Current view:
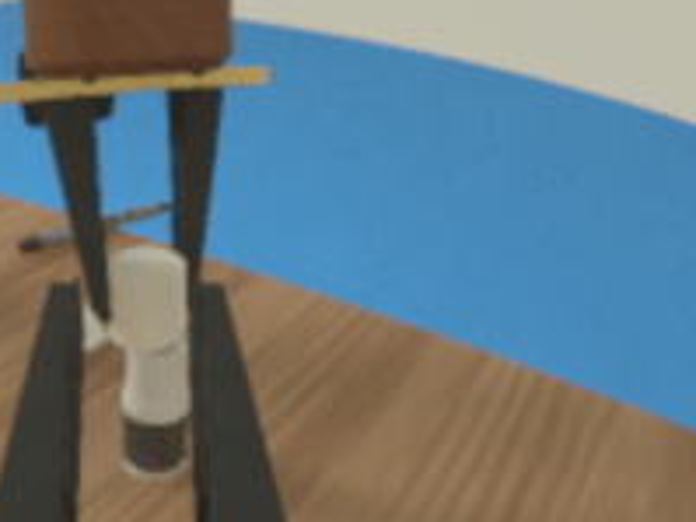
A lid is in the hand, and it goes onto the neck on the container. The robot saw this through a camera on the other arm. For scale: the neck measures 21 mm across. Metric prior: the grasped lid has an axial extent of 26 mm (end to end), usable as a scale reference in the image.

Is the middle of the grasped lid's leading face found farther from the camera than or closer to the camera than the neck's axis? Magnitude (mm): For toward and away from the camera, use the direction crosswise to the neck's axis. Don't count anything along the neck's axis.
Hard to tell from this view: probably between 2.0 mm closer and 8.0 mm farther. I'd look again from closer, or from another side.

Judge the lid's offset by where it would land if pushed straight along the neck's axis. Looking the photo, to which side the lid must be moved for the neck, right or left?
Right

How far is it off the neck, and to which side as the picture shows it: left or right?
3.6 mm to the left
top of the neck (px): [156, 336]
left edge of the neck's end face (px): [128, 336]
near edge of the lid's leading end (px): [146, 352]
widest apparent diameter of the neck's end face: 58 px
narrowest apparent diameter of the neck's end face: 30 px
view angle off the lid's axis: 58 deg
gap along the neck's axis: 2.4 mm
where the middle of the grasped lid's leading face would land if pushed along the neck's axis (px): [146, 337]
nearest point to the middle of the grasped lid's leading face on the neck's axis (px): [157, 330]
